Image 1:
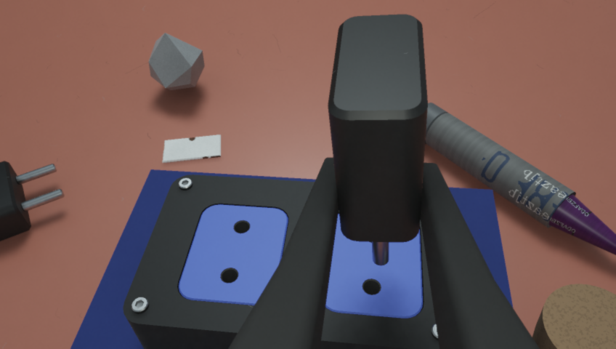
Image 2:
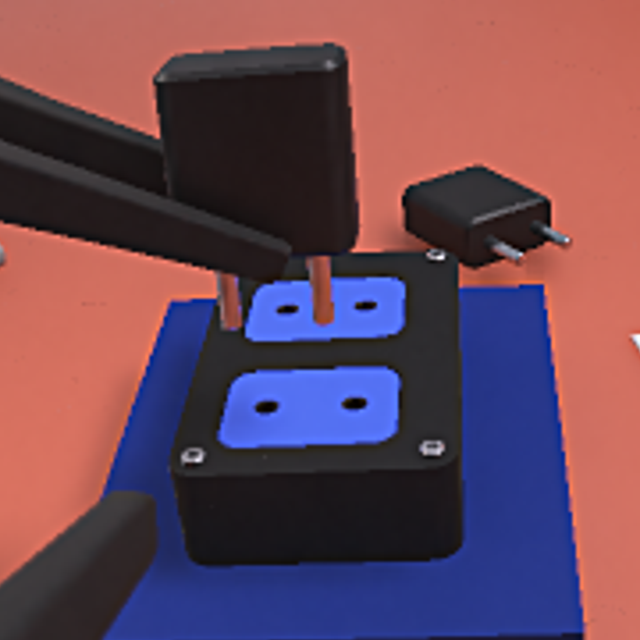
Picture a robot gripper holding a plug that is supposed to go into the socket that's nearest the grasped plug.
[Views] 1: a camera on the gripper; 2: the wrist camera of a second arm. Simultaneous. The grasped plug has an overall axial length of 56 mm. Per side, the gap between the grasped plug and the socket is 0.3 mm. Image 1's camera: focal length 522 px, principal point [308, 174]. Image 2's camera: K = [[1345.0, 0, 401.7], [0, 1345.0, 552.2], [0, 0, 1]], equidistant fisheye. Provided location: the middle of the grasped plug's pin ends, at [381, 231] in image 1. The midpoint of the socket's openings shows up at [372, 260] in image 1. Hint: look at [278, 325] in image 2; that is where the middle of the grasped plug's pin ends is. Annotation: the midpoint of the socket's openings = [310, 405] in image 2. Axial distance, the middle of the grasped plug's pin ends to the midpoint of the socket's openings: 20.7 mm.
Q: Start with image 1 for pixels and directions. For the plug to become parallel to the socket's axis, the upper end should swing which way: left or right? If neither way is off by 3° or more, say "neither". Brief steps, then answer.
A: Bottom at [381, 231]
50 mm back along its center line: [378, 83]
If it were straight, that would be at [397, 83]
The difference has a component of 18.3 px left
At about 4.83 px/mm, that's 18.3 / 4.83 = 3.8 mm
Its upper end leans asin(3.8 / 50) = 4° that way, so its bottom points right
Final answer: right
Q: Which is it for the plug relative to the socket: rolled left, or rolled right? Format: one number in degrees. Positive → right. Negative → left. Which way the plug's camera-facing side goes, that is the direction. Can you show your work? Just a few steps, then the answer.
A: Across its bottom, its midline runs from [373, 231] to [388, 231]
Matched to the socket, that would run from [373, 231] to [388, 231]
So it's rolled about 0°
Final answer: 0
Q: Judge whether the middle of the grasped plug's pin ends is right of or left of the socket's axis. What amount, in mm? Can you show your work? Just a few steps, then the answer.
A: Bottom at [381, 231], socket at [372, 260]
Gap along the axis ≈ 20.7 mm
Pushed straight in, it lands at [376, 272]
Its miss has a component of 5.5 px right
Scale that way ≈ 3.27 px/mm
Offset = 5.5 / 3.27 = 1.7 mm
Final answer: right, 1.7 mm
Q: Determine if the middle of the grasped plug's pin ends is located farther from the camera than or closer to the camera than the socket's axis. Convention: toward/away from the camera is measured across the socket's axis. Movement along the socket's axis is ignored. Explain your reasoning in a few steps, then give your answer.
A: Image 1: bottom at [381, 231], socket at [372, 260]
Image 2: bottom at [278, 325], socket at [310, 405]
Let g be the gap along the axis, d the offset away from image 1's camera, and s the offset to the right in image 1
s ≈ 1.7 mm
In image 1 it looks 8.2 mm out along the axis: 0.57 g + 0.82 d - 0.01 s = 8.2
In image 2 it looks 17.1 mm out along the axis: 0.85 g - 0.11 d - 0.52 s = 17.1
Solving: g = 20.6 mm, d = -4.3 mm
Final answer: closer
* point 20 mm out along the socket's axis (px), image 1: [376, 219]
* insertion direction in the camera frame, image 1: [0.03, 0.69, 0.72]
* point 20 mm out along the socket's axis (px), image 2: [301, 323]
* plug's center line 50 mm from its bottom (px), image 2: [253, 89]
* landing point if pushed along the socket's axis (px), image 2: [289, 409]
